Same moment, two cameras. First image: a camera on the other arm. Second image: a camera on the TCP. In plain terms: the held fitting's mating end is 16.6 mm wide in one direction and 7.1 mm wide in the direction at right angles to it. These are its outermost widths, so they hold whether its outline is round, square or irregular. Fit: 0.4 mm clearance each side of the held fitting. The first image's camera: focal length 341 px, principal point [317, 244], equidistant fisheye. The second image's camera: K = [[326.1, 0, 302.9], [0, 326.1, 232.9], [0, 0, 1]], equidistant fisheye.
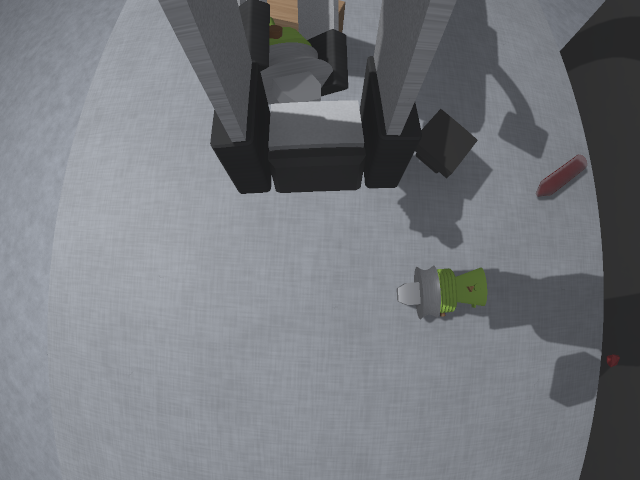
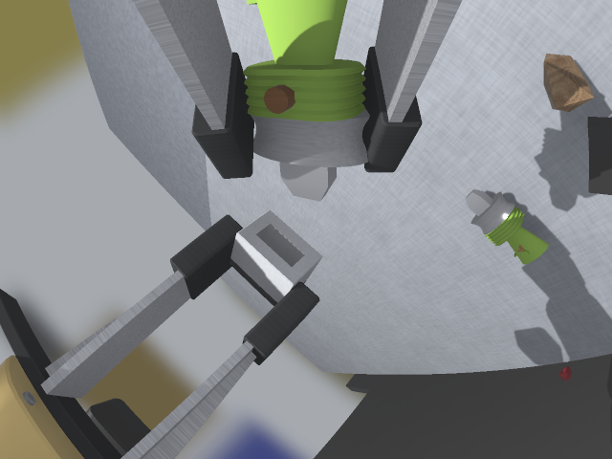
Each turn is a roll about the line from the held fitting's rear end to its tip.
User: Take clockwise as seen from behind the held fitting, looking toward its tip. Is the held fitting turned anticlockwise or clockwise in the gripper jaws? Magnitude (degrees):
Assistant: clockwise, 27°
